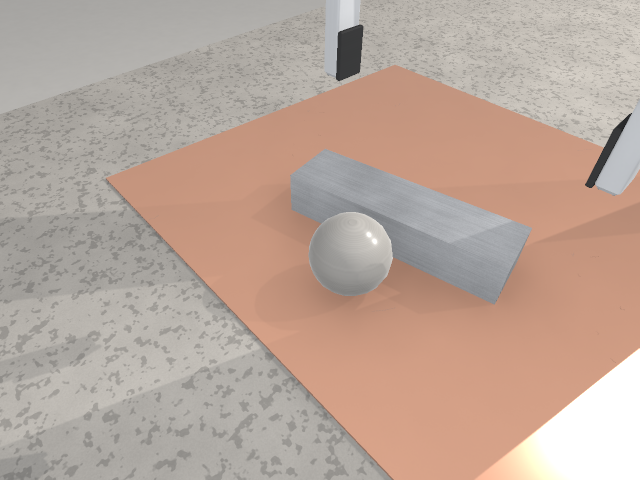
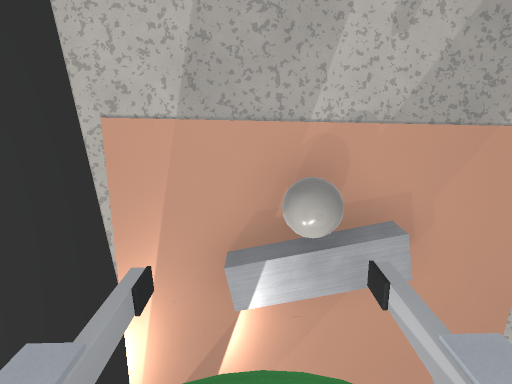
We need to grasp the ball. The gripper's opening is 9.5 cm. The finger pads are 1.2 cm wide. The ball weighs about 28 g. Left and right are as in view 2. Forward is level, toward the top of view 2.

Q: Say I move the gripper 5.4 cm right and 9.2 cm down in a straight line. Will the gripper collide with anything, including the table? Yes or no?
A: No
